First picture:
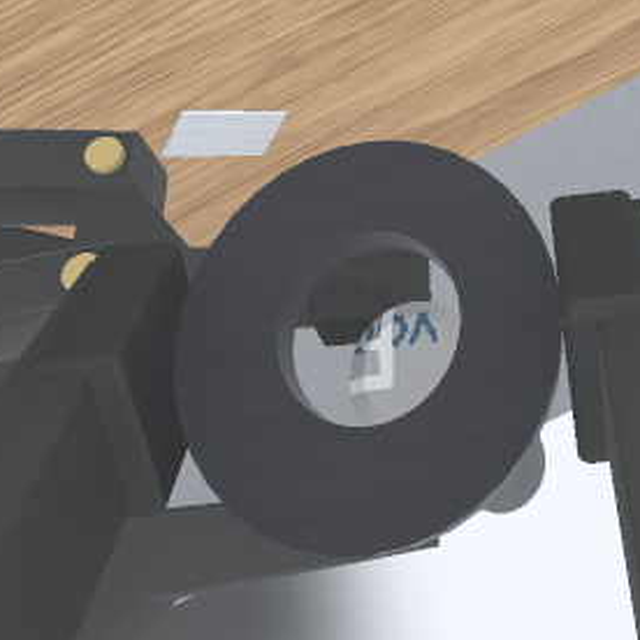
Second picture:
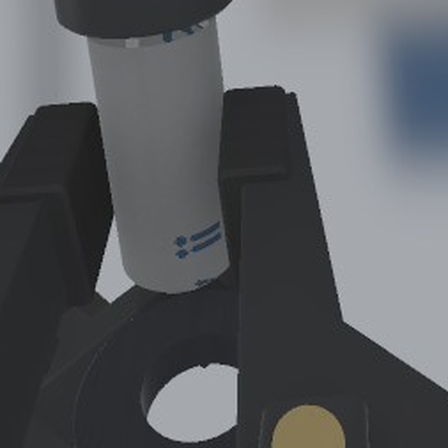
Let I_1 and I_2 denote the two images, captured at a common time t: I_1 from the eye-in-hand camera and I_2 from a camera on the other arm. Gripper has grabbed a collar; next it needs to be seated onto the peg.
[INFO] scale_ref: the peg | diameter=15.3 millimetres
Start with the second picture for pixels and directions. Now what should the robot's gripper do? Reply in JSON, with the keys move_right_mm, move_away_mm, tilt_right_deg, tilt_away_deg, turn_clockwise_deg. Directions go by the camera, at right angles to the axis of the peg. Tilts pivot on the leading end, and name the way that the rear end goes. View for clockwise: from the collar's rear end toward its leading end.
{"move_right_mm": 0.0, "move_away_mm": 0.2, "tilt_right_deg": 0, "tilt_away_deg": 0, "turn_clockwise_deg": 0}
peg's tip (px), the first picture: (414,369)
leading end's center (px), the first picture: (380,335)
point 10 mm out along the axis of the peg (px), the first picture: (398,353)
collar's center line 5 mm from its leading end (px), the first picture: (369,324)
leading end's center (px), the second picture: (200,383)
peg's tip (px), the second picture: (183,259)
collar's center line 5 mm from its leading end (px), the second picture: (204,413)
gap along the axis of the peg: 19.3 mm
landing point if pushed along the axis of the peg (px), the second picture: (183,260)
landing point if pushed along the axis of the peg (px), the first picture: (412,369)

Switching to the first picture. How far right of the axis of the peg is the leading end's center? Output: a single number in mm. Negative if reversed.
-0.2
